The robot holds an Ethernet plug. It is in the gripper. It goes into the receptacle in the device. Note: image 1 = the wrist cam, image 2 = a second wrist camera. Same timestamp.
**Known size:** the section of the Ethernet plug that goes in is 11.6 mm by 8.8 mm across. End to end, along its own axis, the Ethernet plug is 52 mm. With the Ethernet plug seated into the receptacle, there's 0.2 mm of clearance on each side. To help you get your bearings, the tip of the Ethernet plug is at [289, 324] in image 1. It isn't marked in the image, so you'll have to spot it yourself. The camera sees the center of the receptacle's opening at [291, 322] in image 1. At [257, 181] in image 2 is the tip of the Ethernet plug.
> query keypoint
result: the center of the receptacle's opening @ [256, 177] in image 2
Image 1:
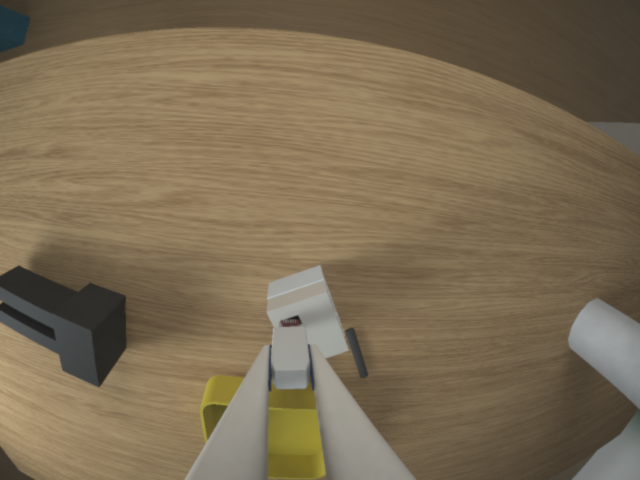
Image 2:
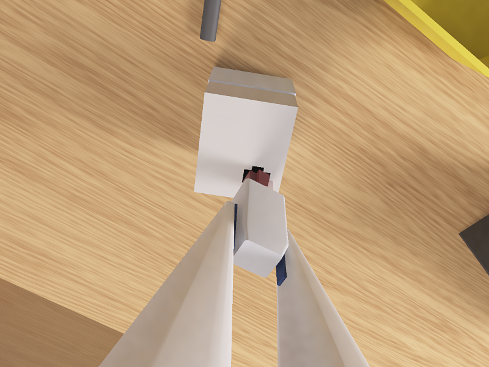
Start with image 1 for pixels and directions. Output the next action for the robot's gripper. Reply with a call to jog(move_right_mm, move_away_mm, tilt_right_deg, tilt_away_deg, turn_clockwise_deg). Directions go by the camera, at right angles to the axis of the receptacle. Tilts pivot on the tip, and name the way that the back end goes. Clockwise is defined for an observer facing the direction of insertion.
jog(1.0, 0.1, 0, 2, -20)
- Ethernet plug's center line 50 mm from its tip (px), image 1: [290, 377]
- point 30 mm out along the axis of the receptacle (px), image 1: [292, 351]
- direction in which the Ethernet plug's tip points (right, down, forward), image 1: [-0.11, -0.24, 0.97]
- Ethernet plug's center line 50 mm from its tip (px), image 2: [256, 255]
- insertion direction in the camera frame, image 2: [0.04, -0.49, 0.87]
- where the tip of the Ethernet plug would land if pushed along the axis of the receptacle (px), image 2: [257, 179]
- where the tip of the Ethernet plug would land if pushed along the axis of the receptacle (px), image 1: [289, 322]
